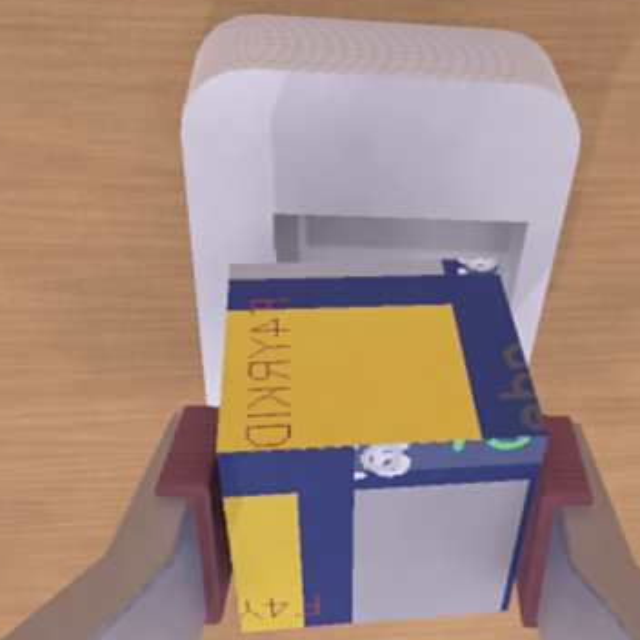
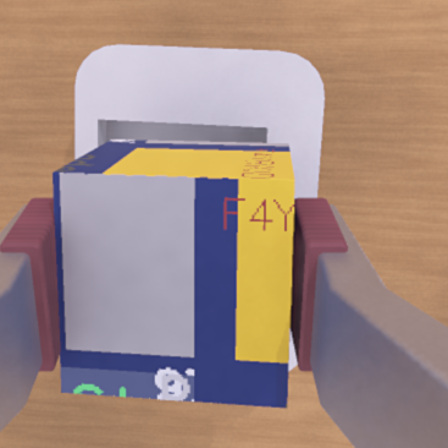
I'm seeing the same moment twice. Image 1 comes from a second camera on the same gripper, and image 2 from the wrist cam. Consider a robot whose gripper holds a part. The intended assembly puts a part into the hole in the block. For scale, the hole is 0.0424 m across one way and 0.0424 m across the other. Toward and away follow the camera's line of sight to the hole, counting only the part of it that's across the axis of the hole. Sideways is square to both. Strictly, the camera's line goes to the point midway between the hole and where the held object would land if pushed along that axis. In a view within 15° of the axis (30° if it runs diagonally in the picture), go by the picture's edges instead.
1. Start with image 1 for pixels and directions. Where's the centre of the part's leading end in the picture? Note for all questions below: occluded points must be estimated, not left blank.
[363, 357]
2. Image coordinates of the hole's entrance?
[393, 316]
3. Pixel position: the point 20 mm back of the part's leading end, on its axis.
[372, 447]
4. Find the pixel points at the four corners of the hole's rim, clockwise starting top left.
[272, 213], [528, 222], [491, 399], [276, 398]
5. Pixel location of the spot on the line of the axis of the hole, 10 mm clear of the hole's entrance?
[397, 353]
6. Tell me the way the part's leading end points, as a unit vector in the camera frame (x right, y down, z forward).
[-0.13, -0.67, 0.73]
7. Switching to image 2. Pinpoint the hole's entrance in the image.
[179, 206]
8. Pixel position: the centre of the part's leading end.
[198, 227]
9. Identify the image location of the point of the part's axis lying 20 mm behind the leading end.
[186, 257]
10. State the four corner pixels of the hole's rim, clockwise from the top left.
[97, 119], [267, 127], [258, 290], [96, 280]
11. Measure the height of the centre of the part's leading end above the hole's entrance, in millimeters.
12
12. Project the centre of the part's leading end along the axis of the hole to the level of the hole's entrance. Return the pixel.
[202, 212]
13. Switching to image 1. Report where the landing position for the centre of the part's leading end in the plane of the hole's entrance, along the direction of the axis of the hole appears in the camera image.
[360, 310]
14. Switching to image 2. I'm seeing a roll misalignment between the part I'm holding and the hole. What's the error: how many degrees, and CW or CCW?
1.9° CCW
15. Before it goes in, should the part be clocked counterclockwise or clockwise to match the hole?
clockwise
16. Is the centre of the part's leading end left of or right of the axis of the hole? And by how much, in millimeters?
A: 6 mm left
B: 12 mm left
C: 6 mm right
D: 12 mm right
C
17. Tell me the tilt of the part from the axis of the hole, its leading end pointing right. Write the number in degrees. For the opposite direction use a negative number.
1.8
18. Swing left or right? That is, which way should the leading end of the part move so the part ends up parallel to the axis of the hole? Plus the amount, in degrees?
1.8 deg left
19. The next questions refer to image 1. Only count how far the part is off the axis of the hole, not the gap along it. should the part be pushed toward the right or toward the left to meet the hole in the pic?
toward the right
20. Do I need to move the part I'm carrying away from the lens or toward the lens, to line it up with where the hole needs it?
I need to move it away from the lens.
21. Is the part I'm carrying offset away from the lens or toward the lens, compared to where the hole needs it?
It's offset toward the lens.
